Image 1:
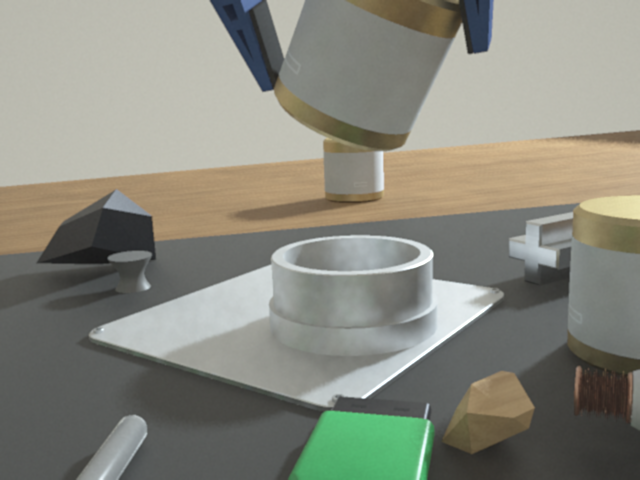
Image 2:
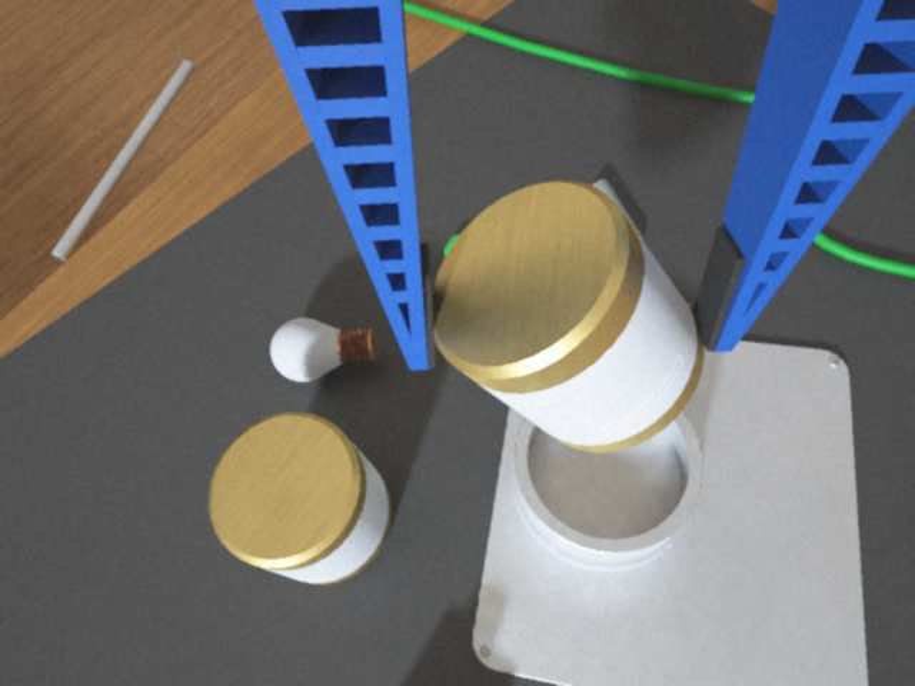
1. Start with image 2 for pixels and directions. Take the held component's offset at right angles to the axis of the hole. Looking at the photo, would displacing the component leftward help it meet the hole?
No
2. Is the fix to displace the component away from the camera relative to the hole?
No
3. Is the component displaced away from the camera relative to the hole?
Yes
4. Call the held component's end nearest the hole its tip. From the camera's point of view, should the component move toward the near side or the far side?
Toward the near side.
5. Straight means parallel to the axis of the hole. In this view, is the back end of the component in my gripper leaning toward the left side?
Yes
